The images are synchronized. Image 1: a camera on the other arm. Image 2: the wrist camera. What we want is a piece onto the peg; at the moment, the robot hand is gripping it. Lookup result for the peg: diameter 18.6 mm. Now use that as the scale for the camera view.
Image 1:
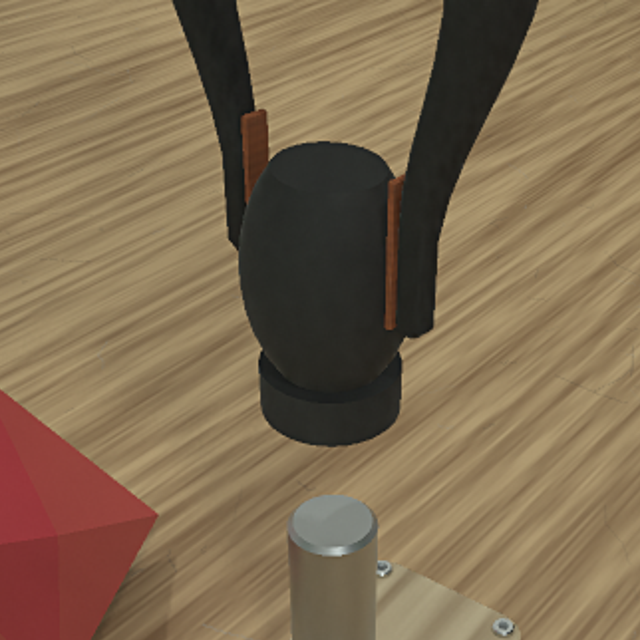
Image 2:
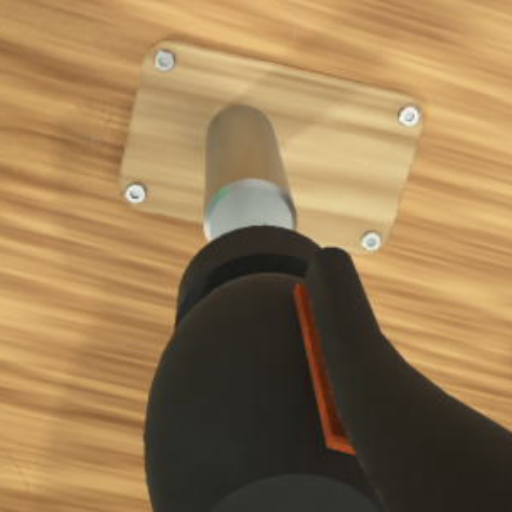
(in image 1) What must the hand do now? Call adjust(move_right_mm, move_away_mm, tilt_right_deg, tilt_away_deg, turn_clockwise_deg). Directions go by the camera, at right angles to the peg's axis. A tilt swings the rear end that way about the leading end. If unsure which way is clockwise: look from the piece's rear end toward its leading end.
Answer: adjust(0.1, -0.1, 0, 0, 0)
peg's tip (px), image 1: (332, 520)
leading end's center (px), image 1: (331, 404)
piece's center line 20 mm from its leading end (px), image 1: (330, 314)
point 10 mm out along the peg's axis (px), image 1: (332, 483)
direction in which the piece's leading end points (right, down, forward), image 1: [-0.10, 0.76, 0.64]
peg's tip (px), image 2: (251, 225)
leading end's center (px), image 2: (260, 301)
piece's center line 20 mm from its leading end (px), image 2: (269, 378)
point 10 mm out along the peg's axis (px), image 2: (253, 247)
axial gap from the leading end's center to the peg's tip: 29.5 mm
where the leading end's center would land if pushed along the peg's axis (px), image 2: (251, 225)
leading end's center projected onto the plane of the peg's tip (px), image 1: (332, 520)

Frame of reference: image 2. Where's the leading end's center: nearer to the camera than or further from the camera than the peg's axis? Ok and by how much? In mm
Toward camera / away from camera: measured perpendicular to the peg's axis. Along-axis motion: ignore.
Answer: nearer, 0.1 mm

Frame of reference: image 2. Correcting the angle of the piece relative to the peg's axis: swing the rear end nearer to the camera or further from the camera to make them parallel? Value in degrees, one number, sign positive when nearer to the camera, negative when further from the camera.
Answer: 0
